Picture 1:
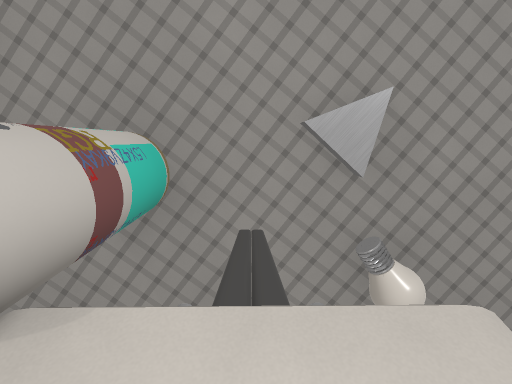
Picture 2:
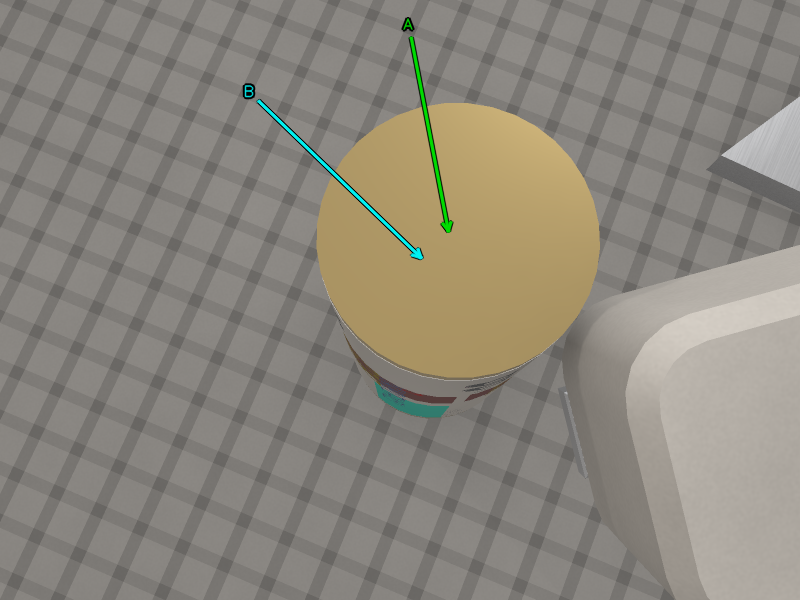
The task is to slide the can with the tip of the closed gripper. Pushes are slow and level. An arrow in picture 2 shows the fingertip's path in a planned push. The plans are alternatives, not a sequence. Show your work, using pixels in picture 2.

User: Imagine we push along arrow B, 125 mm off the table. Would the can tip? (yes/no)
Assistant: Center of mass: [441, 302]
Path: [258, 101] to [420, 257]
The push is 125 mm up, and the edge of the base is 26 mm past the center of mass.
Tipping takes table friction over about 0.2, and most tables have more.
Answer: yes

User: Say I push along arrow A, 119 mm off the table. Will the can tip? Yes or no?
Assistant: Center of mass: [441, 302]
Path: [411, 37] to [448, 230]
The push is 119 mm up, and the edge of the base is 26 mm past the center of mass.
Tipping takes table friction over about 0.2, and most tables have more.
Answer: Yes
